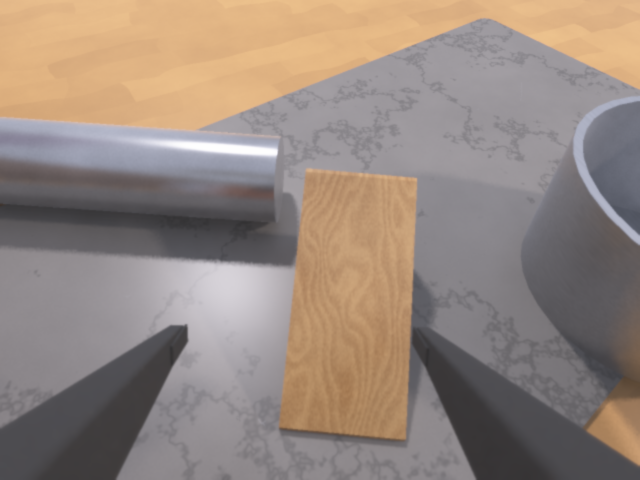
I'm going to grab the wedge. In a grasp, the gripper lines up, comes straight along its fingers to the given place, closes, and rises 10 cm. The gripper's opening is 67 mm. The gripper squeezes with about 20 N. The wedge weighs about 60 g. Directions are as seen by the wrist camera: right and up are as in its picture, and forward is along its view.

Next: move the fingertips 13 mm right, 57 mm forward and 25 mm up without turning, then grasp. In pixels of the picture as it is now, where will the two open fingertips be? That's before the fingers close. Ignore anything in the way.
(260, 244) and (413, 247)

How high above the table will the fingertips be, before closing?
17 mm

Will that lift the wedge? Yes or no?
Yes

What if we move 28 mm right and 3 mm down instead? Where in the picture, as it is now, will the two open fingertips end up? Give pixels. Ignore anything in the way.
(283, 341) and (505, 343)

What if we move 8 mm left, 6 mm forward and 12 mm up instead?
(168, 290) and (381, 293)

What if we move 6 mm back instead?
(181, 337) and (416, 339)

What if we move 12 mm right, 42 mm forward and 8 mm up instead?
(252, 288) and (418, 290)

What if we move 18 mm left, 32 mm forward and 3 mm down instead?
(167, 321) and (345, 322)

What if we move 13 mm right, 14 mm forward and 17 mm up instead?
(242, 272) and (441, 275)

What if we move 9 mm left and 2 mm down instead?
(158, 339) and (382, 340)
